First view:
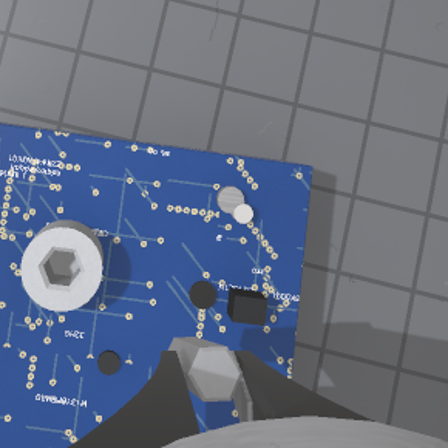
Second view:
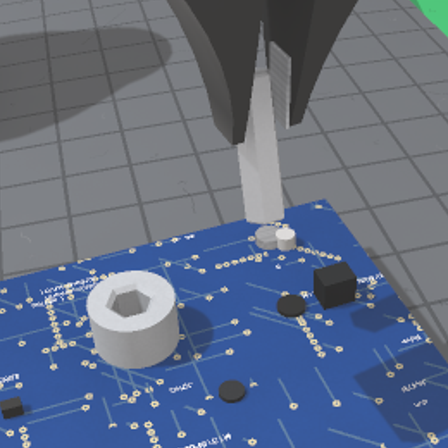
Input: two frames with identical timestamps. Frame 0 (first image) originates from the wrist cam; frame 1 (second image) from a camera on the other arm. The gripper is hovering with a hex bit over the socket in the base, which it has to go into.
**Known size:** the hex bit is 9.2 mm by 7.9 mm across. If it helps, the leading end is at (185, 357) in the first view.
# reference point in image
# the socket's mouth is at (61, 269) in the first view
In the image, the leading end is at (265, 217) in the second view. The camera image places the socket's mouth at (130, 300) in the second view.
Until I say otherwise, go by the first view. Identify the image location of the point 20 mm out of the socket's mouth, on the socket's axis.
(53, 291)
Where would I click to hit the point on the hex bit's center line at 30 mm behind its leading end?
(214, 373)
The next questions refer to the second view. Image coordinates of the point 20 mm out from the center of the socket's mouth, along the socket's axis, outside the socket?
(119, 230)
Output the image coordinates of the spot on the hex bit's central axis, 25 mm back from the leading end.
(252, 102)
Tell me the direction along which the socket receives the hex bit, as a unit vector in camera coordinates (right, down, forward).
[0.03, 0.79, 0.62]
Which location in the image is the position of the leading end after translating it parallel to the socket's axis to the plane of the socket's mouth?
(267, 292)
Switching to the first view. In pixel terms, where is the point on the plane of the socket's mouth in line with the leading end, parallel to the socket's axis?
(175, 324)
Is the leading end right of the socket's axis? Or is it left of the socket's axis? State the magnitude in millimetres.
Right, 27.9 mm
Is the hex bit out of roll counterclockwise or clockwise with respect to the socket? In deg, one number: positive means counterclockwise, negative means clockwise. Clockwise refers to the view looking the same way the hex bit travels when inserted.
8
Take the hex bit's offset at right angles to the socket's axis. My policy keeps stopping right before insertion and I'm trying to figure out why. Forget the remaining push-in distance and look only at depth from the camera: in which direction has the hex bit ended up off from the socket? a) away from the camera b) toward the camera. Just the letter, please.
a
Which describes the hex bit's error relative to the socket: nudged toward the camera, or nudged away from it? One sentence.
It's nudged away from the camera.
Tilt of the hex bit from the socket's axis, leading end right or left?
Left
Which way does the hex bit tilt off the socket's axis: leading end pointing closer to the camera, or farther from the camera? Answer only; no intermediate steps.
Farther
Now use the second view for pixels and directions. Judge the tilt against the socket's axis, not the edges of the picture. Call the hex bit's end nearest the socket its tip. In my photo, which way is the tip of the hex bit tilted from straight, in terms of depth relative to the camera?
Toward the camera
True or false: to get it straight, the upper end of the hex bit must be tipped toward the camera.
True
